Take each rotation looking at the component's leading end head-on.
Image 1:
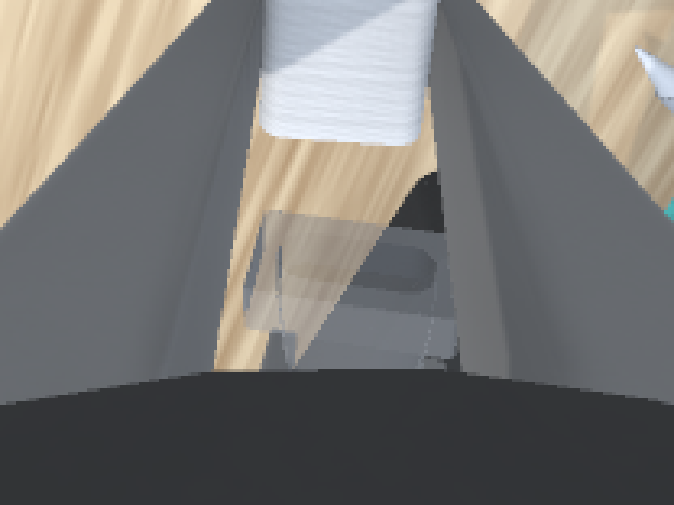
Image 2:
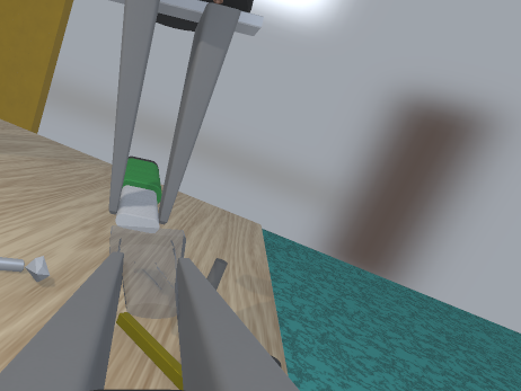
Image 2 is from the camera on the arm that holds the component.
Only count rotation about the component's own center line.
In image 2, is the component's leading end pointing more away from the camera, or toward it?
Away
